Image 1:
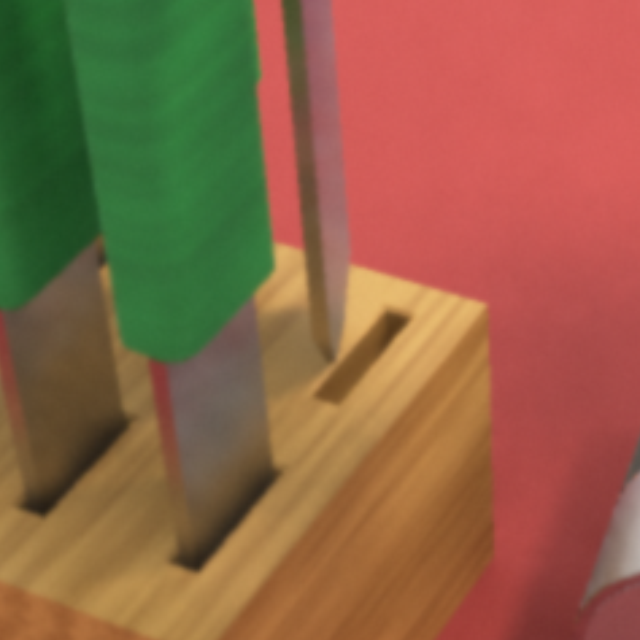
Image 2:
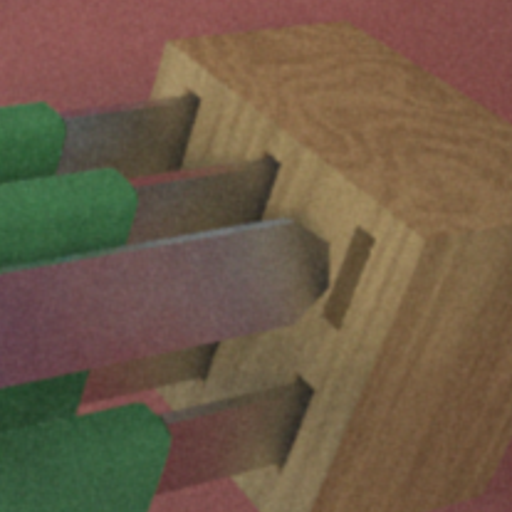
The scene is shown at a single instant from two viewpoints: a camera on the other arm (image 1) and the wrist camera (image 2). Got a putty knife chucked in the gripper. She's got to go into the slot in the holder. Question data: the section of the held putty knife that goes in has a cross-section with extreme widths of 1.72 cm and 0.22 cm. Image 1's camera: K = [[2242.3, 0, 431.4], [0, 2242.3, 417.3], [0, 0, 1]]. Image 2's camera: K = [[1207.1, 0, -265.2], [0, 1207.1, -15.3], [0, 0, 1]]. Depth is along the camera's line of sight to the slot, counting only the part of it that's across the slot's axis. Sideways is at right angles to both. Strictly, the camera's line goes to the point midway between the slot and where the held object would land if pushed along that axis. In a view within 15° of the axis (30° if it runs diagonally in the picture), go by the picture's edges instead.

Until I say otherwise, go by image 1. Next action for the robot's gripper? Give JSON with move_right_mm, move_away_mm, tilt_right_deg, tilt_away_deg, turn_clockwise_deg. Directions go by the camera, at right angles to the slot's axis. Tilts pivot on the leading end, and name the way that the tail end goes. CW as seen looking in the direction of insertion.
{"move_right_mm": 3.2, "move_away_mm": -2.0, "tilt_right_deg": 0, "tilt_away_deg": 0, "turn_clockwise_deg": 21}
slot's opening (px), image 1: [362, 353]
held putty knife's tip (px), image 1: [335, 344]
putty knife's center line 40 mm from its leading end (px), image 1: [312, 69]
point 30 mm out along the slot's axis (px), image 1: [347, 152]
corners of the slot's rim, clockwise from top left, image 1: [384, 306], [411, 314], [338, 402], [310, 393]
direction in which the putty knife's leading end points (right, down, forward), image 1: [0.04, 0.76, 0.65]
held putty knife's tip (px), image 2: [327, 264]
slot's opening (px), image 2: [345, 279]
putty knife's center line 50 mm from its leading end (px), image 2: [69, 314]
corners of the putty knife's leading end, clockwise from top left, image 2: [325, 240], [330, 242], [329, 287], [324, 285]
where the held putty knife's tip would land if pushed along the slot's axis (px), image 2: [328, 263]
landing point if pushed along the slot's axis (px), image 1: [335, 345]
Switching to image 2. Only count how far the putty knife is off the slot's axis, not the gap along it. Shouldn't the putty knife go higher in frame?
No
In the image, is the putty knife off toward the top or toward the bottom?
Top
